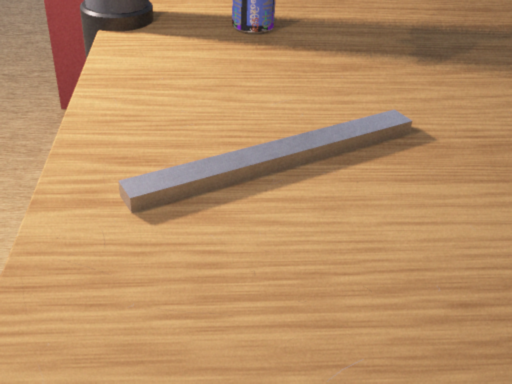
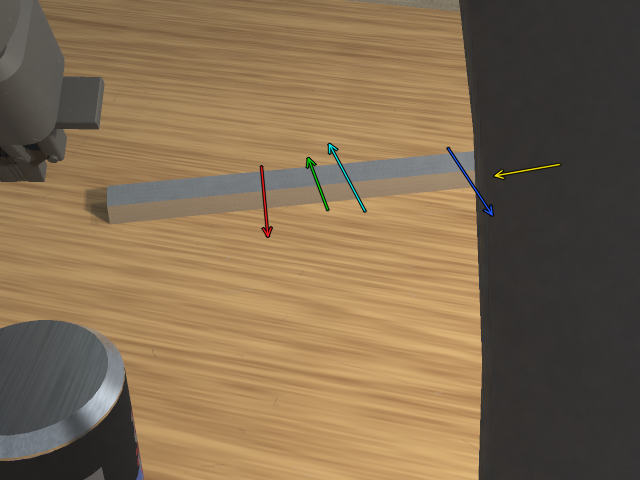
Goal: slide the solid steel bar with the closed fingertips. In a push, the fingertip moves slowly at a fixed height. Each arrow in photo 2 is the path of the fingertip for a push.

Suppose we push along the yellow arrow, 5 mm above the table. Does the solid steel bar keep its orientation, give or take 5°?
Yes
